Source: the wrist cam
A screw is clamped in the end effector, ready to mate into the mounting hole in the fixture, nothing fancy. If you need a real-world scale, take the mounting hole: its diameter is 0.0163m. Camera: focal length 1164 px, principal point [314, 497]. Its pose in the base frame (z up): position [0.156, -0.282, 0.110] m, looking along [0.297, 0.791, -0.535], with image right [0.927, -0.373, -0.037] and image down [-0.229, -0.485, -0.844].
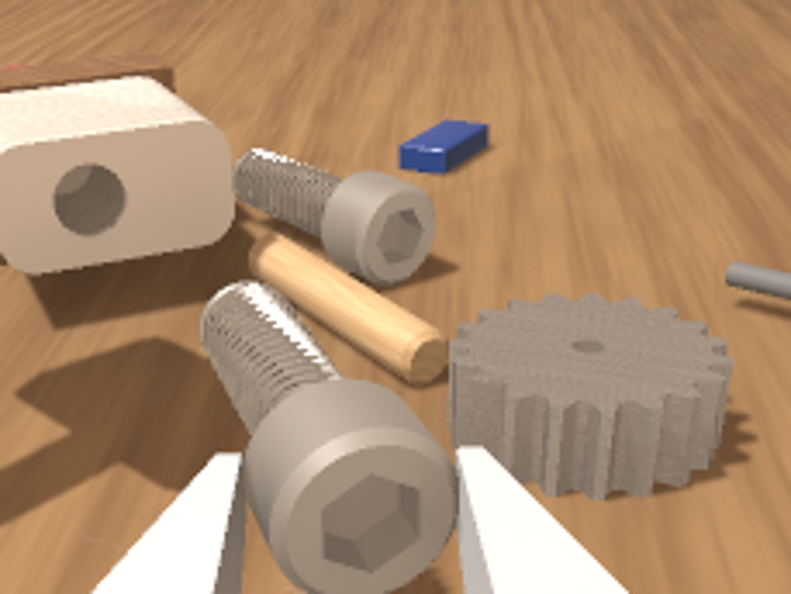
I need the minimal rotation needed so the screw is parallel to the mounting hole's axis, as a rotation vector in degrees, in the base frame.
[0, 0, 5]

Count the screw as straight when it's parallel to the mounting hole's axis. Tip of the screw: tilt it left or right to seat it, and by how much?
Left by 5°

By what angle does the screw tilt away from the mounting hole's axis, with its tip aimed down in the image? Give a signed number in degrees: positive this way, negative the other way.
0

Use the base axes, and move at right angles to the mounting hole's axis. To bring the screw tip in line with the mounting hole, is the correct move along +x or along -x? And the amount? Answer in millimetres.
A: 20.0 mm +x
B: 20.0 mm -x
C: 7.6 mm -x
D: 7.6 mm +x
C

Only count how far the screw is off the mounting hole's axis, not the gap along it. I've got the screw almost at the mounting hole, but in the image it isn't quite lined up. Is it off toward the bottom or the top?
top

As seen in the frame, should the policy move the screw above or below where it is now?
Below

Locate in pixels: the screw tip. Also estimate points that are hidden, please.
[244, 324]

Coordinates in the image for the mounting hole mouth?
[90, 200]

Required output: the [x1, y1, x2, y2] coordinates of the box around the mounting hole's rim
[53, 163, 126, 236]

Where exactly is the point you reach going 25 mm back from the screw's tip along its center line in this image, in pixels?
[285, 388]

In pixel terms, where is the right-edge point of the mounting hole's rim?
[126, 196]

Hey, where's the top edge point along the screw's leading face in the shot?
[243, 283]

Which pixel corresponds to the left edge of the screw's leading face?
[202, 329]

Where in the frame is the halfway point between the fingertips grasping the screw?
[349, 478]

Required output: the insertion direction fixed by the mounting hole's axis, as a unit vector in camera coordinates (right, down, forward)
[-0.37, -0.49, 0.79]

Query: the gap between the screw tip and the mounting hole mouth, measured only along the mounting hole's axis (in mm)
83.2

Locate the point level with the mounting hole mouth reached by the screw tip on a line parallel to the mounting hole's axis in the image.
[122, 186]
